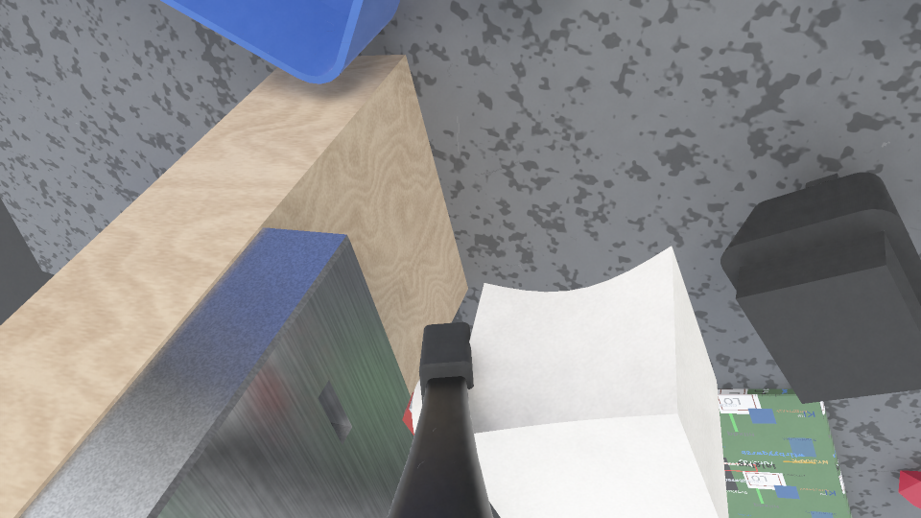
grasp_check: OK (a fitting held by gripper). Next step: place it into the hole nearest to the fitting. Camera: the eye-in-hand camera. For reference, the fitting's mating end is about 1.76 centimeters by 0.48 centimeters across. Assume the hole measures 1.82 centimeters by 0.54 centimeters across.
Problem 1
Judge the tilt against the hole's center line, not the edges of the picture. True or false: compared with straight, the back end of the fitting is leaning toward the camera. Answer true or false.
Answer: true
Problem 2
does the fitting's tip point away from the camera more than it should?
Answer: yes
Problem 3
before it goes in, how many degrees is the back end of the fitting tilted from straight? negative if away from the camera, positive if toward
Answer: +6°
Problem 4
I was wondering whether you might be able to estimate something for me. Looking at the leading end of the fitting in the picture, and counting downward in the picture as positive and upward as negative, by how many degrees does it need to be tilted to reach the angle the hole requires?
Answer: -15°
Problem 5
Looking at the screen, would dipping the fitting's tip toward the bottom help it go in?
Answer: No
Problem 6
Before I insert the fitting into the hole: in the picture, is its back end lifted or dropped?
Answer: Lifted
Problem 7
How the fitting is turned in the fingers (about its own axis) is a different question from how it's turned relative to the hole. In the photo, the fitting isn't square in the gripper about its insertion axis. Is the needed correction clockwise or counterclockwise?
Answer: Clockwise
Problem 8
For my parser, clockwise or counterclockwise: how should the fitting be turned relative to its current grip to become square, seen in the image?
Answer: clockwise
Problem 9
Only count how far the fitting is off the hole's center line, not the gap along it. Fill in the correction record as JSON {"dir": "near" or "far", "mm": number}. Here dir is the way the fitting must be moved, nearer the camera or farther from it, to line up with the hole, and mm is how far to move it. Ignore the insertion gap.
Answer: {"dir": "near", "mm": 3.0}
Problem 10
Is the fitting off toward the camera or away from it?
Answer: away
